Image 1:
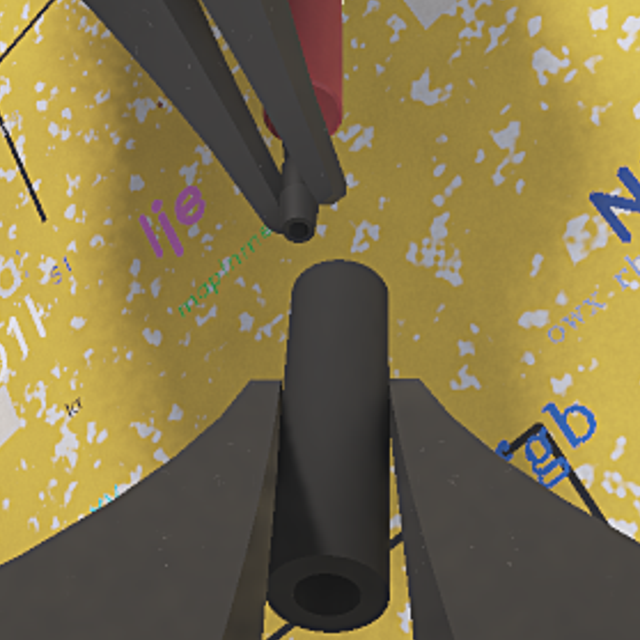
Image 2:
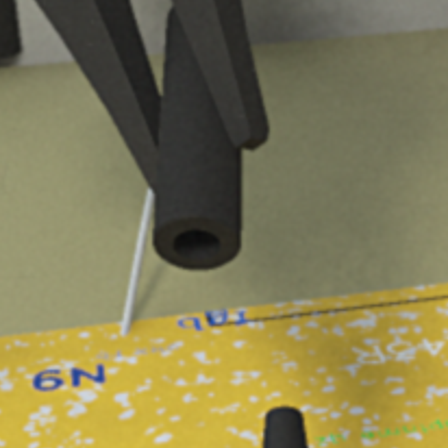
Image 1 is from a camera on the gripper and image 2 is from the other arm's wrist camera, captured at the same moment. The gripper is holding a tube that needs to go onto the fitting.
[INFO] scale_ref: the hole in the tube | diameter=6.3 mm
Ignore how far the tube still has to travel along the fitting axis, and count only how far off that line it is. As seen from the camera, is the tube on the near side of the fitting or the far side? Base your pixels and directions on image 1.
near
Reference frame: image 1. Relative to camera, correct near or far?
Far
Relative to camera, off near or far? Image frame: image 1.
Near
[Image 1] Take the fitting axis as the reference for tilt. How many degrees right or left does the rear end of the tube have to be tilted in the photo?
2° right.
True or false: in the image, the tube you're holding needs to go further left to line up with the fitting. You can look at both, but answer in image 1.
True
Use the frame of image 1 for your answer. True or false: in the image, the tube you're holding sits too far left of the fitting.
False
